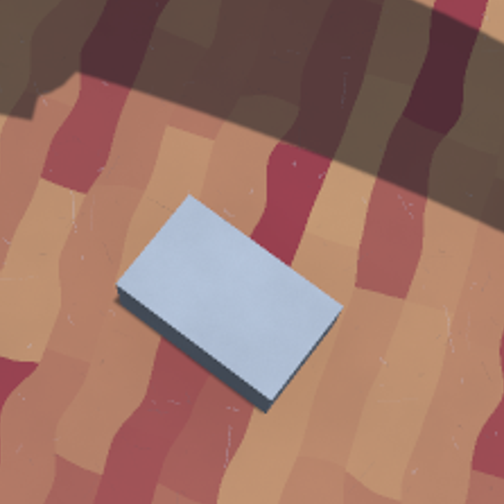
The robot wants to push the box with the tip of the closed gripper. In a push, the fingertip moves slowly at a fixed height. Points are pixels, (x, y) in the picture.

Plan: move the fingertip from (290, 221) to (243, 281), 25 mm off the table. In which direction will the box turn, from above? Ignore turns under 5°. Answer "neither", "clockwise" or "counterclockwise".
neither
